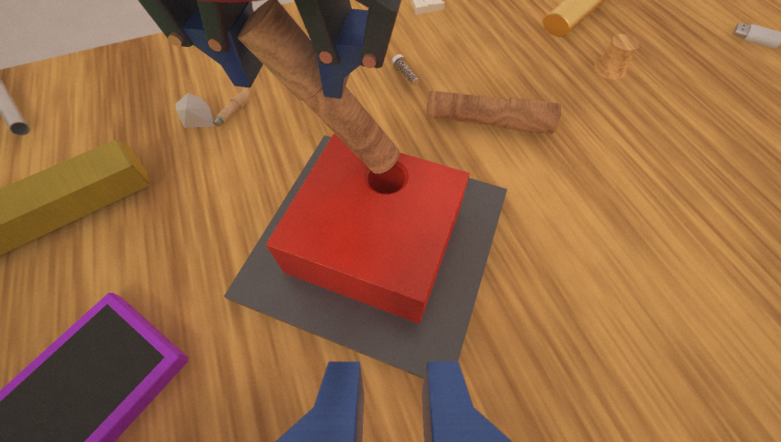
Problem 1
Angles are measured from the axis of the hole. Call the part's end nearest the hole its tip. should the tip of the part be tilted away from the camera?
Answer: yes

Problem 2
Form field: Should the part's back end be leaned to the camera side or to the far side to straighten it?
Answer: The back end should be leaned 7° to the camera side.

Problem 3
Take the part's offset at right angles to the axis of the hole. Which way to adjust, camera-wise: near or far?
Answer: Near.

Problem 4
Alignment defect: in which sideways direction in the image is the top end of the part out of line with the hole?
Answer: Left

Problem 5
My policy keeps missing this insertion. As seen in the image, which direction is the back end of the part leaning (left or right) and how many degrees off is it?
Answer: Left, 32 degrees

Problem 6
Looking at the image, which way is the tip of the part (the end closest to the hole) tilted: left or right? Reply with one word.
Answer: right
